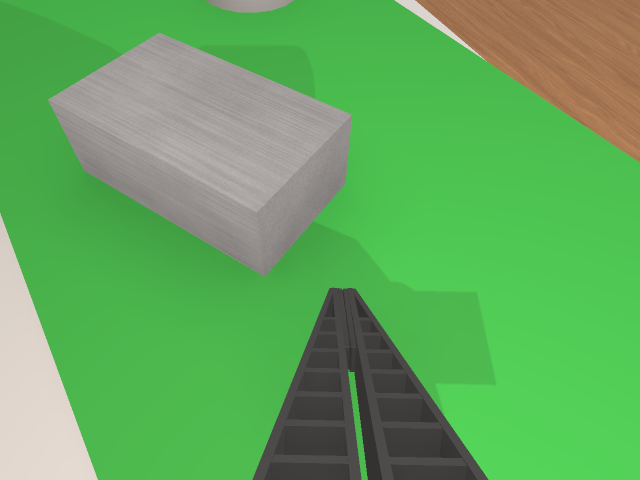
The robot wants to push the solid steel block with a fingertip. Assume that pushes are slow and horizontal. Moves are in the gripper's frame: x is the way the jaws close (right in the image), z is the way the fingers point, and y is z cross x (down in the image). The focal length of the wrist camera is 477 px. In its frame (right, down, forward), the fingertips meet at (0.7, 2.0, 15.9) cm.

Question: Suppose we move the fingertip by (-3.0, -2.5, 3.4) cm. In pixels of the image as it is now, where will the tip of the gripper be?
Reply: (262, 201)

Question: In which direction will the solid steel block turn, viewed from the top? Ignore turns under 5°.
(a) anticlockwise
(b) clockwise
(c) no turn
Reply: c
